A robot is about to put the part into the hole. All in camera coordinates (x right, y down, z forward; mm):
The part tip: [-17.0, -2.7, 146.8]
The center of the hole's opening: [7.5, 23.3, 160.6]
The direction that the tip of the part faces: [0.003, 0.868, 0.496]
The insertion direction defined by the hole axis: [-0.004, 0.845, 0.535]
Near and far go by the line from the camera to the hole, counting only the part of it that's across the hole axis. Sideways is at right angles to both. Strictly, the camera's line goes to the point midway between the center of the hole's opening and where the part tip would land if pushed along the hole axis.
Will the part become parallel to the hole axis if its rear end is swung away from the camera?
no
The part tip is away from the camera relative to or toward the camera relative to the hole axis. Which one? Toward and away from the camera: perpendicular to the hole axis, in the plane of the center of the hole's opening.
away
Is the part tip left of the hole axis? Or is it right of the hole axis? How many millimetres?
left, 24.6 mm
